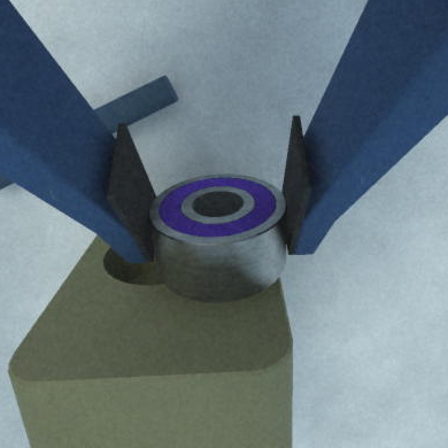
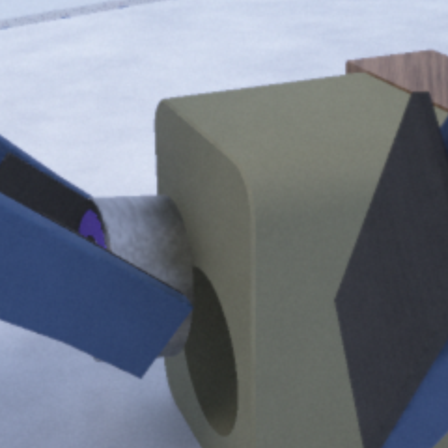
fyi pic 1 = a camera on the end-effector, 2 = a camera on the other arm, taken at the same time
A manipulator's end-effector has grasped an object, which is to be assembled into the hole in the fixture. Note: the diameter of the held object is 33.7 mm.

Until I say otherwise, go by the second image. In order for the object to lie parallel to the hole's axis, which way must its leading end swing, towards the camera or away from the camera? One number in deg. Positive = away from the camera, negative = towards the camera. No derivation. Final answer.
-3
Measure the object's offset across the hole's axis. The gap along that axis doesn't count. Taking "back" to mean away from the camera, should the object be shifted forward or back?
forward
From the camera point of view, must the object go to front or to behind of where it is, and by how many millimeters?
To front, 10.0 mm
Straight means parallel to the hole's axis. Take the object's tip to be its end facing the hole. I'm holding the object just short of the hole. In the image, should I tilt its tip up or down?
Up
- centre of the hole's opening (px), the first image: [165, 250]
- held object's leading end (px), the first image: [221, 255]
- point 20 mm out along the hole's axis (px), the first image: [157, 184]
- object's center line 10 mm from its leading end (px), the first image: [219, 223]
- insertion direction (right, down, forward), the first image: [0.04, 0.95, 0.32]
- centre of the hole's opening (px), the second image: [206, 350]
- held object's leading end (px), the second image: [166, 275]
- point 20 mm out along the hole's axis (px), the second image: [108, 369]
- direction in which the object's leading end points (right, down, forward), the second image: [0.97, -0.05, 0.24]
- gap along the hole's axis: 2.8 mm
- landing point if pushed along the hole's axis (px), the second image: [179, 273]
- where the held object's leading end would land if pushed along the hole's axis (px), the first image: [222, 265]
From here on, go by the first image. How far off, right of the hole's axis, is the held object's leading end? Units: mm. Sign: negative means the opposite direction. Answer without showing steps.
15.2
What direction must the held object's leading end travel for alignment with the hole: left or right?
left
